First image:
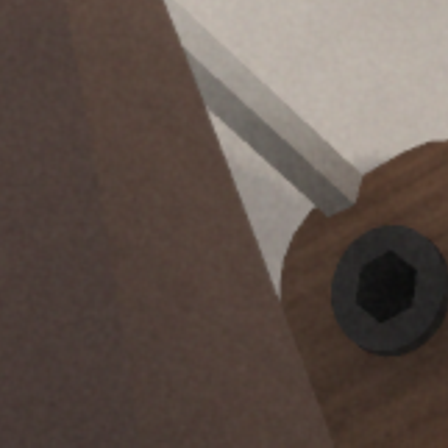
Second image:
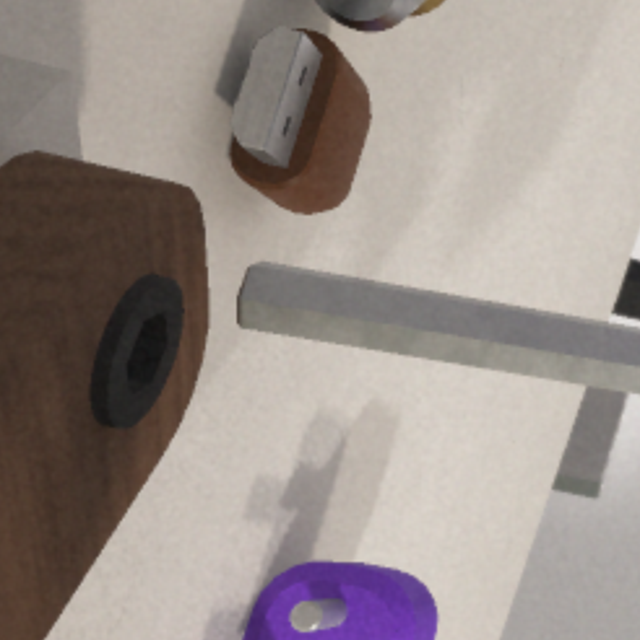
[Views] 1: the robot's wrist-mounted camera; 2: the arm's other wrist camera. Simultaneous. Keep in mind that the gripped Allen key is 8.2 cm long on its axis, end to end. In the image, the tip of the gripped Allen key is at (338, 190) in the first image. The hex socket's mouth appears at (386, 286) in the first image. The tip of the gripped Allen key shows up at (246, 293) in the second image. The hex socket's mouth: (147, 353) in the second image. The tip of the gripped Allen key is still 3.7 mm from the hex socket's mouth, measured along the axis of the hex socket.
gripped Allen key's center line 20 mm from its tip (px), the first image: (213, 75)
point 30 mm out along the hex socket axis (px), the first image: (193, 129)
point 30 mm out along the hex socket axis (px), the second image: (547, 438)
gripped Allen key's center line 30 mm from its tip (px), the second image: (621, 357)
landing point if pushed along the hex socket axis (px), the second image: (199, 282)
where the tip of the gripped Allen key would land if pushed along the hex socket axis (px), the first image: (359, 207)
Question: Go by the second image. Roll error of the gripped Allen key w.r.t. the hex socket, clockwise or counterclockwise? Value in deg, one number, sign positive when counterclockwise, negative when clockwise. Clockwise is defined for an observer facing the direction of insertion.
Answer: -5
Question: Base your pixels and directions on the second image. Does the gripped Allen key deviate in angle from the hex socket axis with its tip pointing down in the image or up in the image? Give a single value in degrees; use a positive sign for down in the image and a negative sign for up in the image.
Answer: 3
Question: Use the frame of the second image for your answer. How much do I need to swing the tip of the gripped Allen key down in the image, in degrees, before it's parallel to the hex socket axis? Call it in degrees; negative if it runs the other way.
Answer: -3
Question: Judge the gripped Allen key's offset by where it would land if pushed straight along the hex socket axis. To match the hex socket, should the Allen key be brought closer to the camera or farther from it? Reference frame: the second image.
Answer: Closer
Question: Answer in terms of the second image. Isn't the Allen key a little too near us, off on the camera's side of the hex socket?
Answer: No
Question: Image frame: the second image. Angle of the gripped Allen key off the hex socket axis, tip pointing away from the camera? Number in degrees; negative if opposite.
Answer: -3
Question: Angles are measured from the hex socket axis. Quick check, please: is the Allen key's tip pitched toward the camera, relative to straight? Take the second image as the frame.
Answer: Yes
